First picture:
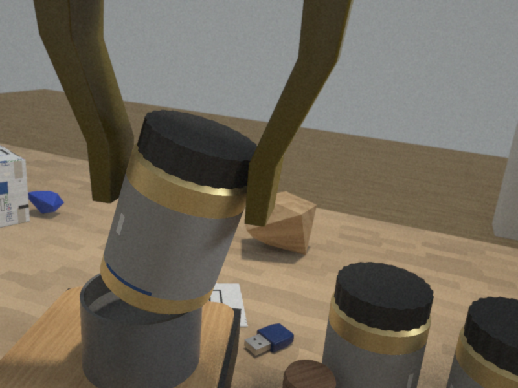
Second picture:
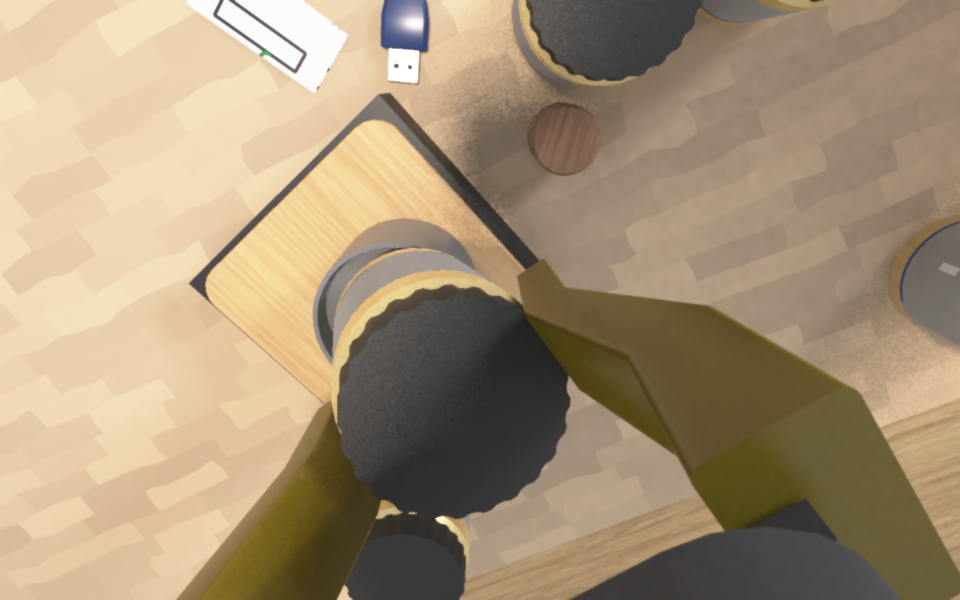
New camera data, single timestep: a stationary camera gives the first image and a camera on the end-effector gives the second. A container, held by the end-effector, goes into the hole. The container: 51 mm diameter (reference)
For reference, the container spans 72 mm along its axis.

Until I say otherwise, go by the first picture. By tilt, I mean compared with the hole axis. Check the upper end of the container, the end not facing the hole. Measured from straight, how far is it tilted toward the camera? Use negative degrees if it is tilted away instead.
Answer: 7°
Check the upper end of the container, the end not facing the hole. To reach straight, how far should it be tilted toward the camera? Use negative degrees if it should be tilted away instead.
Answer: -7°
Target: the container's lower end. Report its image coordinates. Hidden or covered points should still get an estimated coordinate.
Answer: [156, 279]
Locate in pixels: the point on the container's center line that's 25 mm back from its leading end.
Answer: [172, 232]
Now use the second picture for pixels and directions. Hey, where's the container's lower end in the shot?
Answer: [415, 326]
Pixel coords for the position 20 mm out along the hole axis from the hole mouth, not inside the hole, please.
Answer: [386, 348]
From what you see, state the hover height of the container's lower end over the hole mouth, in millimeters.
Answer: 8.7
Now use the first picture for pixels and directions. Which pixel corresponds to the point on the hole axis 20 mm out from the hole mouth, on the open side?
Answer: [143, 251]
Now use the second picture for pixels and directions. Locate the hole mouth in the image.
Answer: [395, 322]
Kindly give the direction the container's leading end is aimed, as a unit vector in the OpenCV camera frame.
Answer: [-0.23, -0.20, 0.95]
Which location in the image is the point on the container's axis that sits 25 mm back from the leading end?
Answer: [426, 347]
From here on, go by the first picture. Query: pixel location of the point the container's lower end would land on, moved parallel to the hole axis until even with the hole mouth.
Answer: [156, 296]
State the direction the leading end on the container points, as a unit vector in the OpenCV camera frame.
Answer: [-0.34, 0.87, 0.35]
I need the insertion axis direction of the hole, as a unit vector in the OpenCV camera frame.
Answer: [-0.08, 0.95, 0.31]
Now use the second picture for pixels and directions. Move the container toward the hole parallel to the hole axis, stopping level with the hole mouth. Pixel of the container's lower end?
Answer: [418, 316]
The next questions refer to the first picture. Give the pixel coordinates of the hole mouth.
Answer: [143, 290]
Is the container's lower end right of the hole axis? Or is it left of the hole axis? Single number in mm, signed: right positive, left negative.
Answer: 6.1
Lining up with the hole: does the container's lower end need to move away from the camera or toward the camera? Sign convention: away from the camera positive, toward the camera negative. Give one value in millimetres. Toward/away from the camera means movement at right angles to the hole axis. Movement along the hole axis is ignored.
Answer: 5.4
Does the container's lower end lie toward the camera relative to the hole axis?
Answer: Yes
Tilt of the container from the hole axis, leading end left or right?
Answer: Left
